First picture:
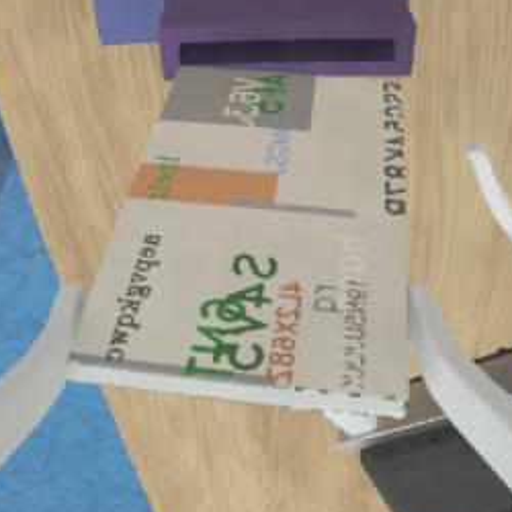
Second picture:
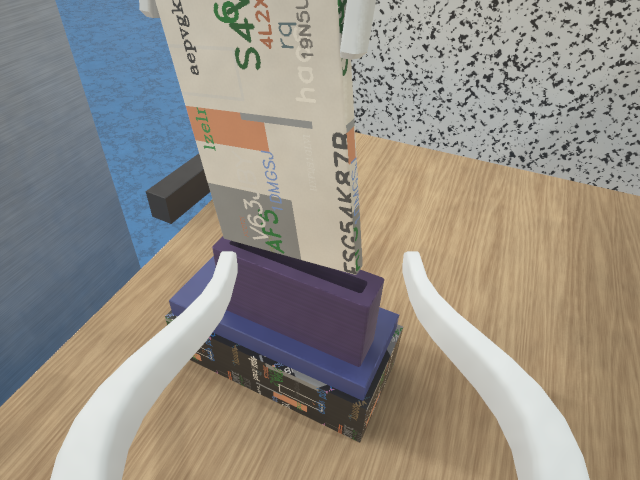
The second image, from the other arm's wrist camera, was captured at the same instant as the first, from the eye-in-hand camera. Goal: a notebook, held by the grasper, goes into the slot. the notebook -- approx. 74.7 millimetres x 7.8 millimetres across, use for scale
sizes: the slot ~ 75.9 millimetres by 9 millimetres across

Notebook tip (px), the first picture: (288, 83)
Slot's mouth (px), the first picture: (288, 51)
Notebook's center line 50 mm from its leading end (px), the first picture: (272, 173)
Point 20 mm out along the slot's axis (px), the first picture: (291, 80)
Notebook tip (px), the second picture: (289, 250)
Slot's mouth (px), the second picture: (295, 262)
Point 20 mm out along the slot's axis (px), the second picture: (295, 231)
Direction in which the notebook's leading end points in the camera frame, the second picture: [0.10, 0.79, 0.61]
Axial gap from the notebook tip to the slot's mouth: 12.1 mm
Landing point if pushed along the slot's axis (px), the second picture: (289, 268)
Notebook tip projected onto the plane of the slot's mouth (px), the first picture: (287, 65)

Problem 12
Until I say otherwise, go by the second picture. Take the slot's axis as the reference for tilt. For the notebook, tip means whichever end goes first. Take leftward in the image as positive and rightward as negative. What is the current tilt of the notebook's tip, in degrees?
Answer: -7°

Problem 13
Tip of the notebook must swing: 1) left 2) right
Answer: 1

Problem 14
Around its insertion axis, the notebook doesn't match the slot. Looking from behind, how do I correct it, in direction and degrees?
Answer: Counter-clockwise by 2°

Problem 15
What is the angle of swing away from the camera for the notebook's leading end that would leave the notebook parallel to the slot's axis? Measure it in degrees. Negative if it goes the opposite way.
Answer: +4

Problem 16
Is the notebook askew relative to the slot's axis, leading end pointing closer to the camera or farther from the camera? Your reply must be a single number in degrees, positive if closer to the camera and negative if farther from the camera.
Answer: +4

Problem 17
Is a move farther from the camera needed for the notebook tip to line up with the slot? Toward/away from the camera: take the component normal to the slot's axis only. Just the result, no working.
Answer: Yes

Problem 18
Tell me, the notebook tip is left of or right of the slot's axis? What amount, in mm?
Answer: Left, 3.2 mm

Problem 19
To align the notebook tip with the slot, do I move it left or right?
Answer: Right

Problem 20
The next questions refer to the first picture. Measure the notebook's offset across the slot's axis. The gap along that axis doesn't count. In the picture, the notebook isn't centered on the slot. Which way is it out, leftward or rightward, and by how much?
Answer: Leftward, 1.1 mm

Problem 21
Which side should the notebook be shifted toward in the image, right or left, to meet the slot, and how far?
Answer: Right, 1.1 mm
